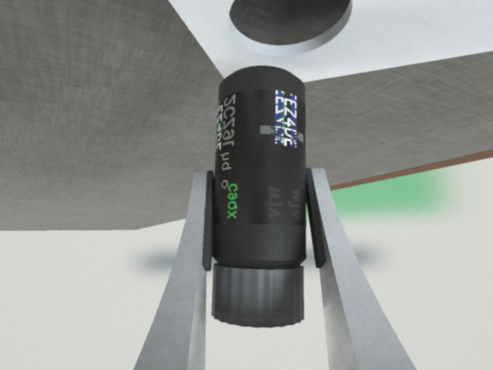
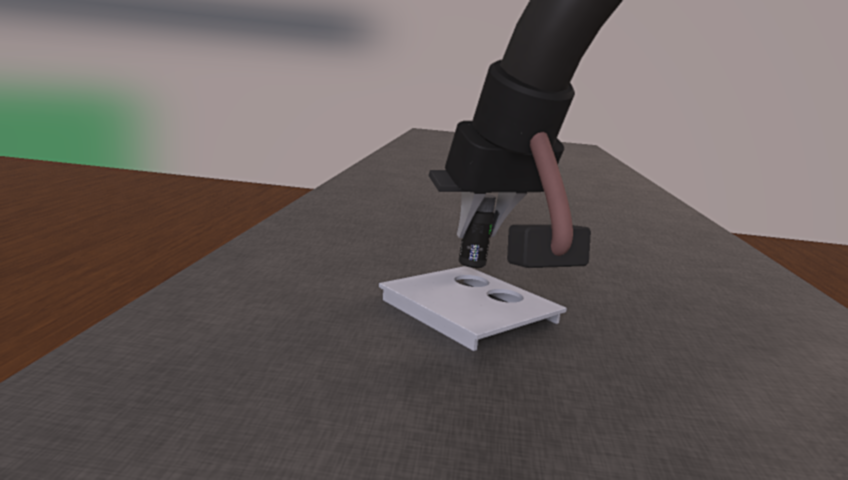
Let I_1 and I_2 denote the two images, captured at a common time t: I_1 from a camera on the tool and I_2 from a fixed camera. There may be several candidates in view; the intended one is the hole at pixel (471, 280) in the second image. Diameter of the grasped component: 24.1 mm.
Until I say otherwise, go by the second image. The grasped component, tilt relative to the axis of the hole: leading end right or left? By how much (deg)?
left, 2°
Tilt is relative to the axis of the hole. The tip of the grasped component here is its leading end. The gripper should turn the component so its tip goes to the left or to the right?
So the tip goes to the right.
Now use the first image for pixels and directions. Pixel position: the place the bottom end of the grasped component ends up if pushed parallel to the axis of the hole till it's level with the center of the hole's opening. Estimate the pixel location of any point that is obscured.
(260, 54)
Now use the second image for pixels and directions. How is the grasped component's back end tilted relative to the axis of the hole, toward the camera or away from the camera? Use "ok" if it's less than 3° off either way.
ok
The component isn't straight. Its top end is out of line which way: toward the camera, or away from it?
away
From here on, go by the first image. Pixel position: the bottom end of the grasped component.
(261, 84)
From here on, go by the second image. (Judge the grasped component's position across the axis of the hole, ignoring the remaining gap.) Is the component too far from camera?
Yes
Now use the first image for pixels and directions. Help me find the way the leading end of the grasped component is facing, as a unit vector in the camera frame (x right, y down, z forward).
[0.03, -0.99, 0.16]
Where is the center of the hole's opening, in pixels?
(288, 20)
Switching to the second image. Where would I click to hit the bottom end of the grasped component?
(471, 264)
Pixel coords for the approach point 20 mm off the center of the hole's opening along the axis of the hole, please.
(474, 258)
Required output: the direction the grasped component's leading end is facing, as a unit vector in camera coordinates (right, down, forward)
[-0.12, 0.96, 0.23]
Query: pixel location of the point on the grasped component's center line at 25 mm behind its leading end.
(476, 236)
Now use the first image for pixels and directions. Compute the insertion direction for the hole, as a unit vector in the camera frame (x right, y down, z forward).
[-0.03, -0.98, 0.18]
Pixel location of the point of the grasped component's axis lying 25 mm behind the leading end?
(260, 172)
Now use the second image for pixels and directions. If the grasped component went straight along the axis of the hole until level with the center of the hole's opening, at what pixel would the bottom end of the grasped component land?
(470, 275)
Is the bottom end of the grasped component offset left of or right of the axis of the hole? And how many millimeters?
left, 1.5 mm
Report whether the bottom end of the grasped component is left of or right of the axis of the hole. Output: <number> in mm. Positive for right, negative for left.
-1.5
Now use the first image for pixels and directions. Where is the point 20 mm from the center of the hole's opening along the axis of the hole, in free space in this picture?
(293, 97)
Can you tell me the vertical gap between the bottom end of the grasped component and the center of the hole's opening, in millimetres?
9.4 mm
